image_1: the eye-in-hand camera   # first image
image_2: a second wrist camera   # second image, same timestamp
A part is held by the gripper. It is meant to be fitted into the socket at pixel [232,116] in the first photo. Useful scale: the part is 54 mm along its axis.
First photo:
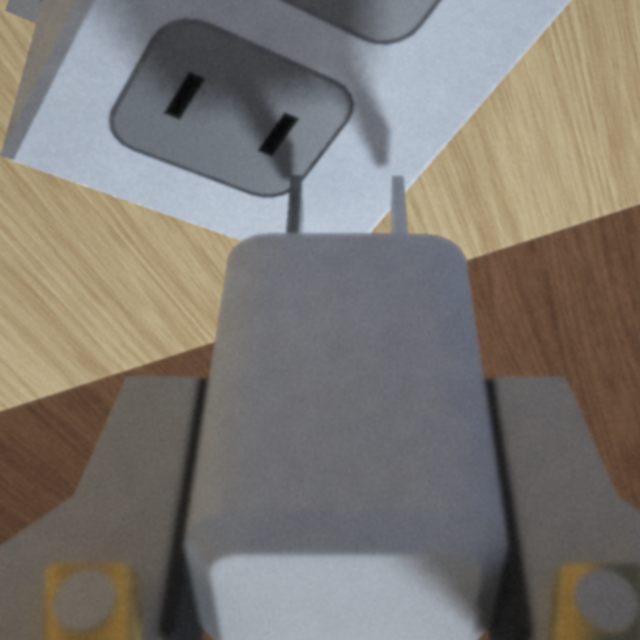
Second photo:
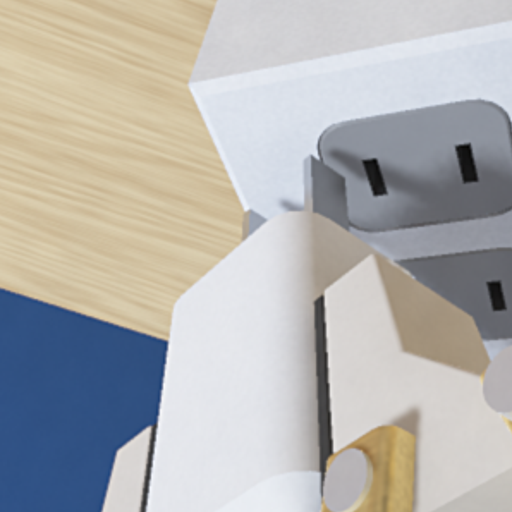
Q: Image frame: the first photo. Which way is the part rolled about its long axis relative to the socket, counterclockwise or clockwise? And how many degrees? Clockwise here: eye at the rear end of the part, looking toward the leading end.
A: Counterclockwise, 32°
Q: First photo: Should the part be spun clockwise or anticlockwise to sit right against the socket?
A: clockwise
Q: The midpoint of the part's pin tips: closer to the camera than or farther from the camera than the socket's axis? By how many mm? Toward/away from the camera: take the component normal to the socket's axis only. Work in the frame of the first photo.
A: Farther, 11 mm
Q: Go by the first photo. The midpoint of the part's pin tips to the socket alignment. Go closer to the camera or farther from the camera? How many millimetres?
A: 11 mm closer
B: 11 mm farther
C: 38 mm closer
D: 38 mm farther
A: A
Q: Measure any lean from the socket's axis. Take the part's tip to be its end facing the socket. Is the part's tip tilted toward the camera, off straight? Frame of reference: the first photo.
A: No.
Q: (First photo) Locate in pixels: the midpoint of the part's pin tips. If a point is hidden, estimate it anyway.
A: (347, 192)
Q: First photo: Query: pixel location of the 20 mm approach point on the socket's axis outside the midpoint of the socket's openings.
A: (234, 233)
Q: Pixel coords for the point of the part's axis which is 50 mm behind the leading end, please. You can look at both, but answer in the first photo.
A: (346, 563)
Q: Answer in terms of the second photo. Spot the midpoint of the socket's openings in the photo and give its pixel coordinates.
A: (420, 170)
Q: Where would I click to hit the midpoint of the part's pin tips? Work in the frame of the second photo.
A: (293, 194)
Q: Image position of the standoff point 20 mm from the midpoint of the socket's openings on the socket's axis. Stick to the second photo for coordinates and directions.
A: (420, 279)
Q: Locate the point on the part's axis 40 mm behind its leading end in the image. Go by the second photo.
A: (296, 448)
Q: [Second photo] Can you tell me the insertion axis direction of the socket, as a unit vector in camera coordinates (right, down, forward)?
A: [0.11, -0.65, 0.75]
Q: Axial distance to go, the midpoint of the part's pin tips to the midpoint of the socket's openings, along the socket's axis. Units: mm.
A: 3 mm
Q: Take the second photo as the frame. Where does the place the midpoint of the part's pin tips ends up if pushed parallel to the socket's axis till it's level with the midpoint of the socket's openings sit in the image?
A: (295, 178)
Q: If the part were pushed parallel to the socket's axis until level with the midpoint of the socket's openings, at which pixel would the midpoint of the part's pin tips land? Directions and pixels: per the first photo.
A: (344, 175)
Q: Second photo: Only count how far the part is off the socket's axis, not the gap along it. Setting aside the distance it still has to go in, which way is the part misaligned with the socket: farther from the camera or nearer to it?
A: Farther
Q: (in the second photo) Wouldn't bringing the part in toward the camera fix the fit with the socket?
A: Yes
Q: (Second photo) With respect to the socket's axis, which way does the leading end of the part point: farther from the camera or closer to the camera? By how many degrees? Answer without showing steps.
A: Farther, 2°
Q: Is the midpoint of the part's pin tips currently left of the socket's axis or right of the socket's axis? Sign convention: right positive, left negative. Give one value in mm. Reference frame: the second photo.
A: -17
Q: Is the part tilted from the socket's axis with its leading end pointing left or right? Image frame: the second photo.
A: Left
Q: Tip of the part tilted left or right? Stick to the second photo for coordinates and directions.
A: Left
